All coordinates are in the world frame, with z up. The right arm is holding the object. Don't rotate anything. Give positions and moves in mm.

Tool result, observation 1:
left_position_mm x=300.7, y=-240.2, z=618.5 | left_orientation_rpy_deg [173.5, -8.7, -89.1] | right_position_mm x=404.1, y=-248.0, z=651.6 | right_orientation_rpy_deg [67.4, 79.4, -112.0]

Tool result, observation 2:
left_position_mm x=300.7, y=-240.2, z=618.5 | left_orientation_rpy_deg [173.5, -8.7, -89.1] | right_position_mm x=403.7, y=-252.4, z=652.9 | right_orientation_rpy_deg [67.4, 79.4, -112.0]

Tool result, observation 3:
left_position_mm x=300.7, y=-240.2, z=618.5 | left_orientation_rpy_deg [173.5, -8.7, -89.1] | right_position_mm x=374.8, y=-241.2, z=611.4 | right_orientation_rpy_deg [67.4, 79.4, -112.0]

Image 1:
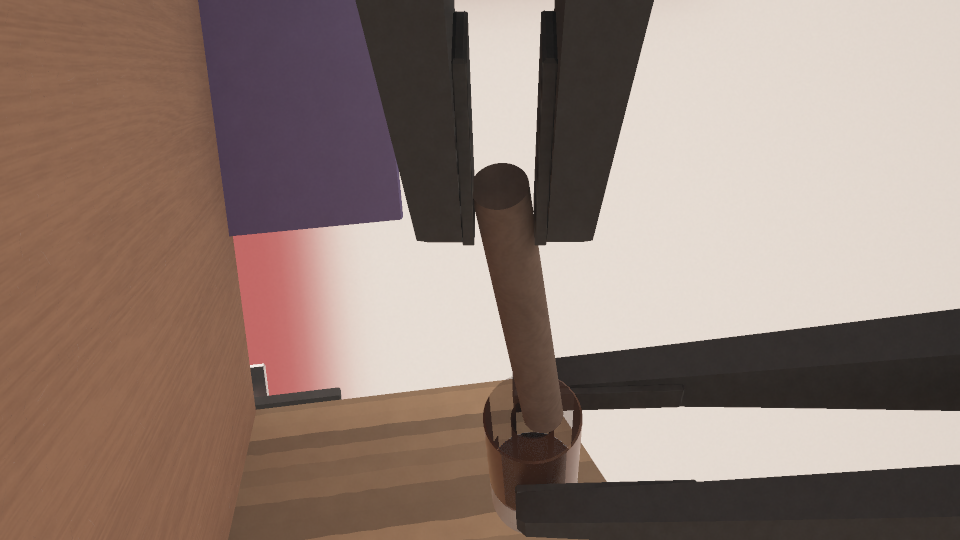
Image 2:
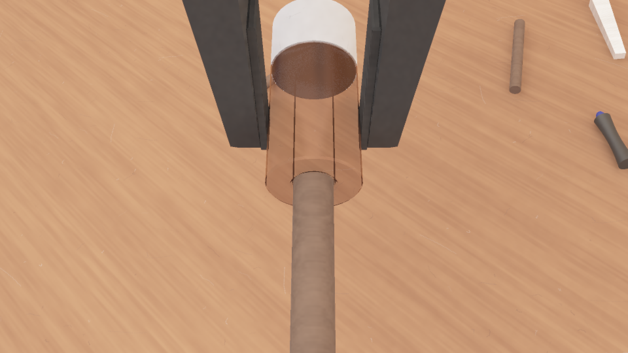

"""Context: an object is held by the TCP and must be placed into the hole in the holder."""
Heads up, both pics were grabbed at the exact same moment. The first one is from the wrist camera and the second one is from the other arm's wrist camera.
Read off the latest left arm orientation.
[173.5, -8.7, -89.1]
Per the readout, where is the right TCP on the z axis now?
611.4 mm
